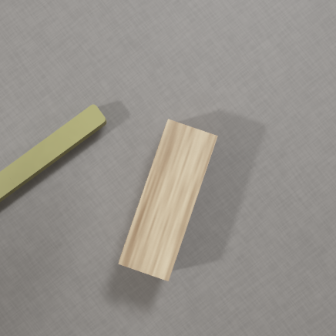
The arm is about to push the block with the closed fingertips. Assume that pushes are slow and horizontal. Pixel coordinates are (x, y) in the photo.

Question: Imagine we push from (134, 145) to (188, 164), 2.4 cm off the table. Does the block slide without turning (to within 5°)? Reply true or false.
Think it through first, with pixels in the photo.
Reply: In the photo, it goes mostly right.
The center of mass is at (166, 199).
The push's line passes above the center of mass.
Pushing right, above the center of mass, turns it clockwise.
Answer: false
